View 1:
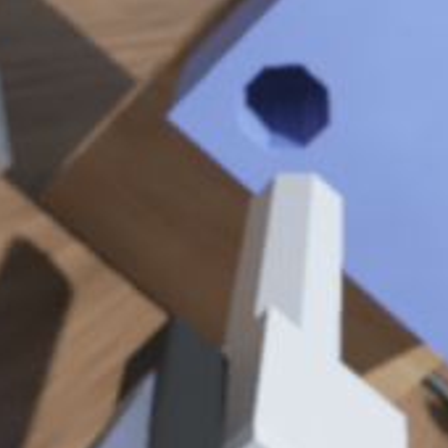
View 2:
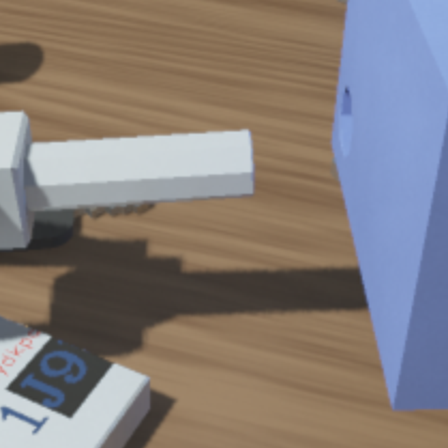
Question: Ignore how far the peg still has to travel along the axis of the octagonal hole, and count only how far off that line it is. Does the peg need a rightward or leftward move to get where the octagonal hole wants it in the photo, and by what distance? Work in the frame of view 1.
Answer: Leftward, 2.4 mm
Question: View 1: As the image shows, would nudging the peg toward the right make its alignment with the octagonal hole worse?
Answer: Yes
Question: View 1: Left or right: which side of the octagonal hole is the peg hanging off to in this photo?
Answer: right
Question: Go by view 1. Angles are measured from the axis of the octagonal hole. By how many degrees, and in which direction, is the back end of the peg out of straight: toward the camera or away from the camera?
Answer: 4°, away from the camera
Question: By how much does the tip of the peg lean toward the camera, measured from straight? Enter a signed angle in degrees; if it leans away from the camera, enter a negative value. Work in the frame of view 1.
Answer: 4°
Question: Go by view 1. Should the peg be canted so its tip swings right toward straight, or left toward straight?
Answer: Left
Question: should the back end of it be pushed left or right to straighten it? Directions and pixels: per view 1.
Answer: right
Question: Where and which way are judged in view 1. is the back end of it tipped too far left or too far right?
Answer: left
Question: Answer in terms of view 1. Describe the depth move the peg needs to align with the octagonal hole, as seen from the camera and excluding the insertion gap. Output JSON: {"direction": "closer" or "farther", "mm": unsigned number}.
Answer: {"direction": "closer", "mm": 8.8}
